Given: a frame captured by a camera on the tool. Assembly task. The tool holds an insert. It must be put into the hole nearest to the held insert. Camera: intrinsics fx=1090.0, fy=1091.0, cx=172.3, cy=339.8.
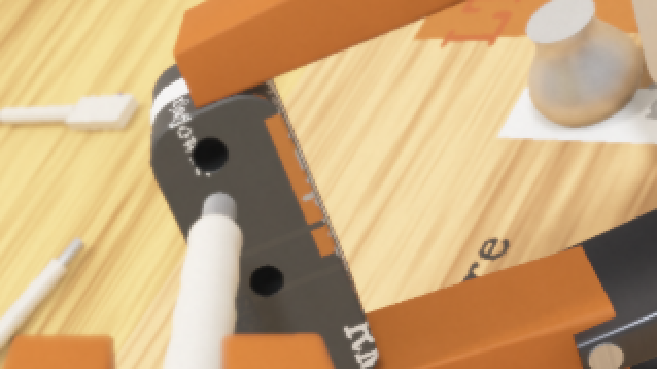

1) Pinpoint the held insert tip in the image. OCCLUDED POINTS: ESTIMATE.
(220, 207)
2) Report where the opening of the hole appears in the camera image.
(209, 155)
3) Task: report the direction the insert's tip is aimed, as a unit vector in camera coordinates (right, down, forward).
[0.09, -0.48, 0.87]
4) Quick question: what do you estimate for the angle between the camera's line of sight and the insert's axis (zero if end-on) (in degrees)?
22
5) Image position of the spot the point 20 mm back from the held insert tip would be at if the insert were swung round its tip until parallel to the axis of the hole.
(228, 279)
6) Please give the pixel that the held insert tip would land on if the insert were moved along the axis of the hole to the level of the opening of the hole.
(216, 179)
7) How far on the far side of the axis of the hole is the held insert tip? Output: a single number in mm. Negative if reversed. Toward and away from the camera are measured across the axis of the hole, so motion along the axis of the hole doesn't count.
+3
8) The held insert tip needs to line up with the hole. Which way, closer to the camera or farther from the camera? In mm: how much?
3 mm closer
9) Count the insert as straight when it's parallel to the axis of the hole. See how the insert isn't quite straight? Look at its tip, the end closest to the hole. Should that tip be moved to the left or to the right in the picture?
Left
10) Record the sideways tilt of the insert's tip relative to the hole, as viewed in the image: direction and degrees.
Right, 5°
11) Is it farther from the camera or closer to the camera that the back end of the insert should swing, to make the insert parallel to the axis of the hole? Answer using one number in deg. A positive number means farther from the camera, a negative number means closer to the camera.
+1
